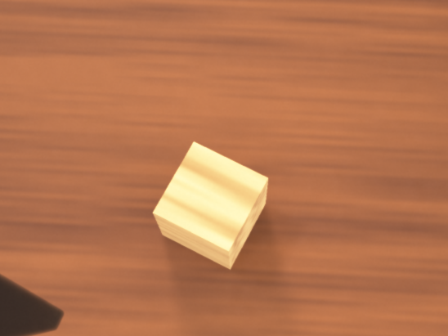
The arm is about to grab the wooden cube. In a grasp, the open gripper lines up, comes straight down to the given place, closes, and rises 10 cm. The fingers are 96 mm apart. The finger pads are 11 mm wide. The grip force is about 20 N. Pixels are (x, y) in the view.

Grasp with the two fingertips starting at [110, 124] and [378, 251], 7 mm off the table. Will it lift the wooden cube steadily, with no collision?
Yes.
